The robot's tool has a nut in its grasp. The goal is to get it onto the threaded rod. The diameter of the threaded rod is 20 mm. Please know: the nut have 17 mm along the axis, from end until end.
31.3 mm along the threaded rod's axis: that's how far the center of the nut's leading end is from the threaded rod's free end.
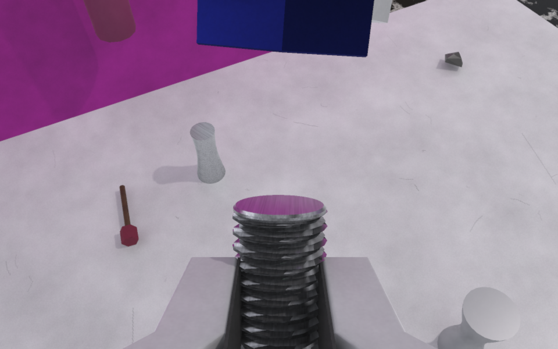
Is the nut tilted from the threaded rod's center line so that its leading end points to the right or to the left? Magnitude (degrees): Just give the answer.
4° left

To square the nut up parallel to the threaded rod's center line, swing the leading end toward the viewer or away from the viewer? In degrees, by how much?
7° toward

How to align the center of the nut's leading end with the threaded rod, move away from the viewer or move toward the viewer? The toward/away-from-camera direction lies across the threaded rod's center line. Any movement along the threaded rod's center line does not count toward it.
toward

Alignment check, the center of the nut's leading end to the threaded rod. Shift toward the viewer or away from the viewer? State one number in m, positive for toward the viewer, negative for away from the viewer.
+0.0054
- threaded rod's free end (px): (279,204)
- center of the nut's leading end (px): (282,49)
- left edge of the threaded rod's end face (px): (235,203)
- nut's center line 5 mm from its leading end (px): (284,24)
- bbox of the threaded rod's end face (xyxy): [235, 194, 323, 214]
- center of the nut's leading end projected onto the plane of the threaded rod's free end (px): (281,198)
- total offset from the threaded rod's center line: 0.0054 m
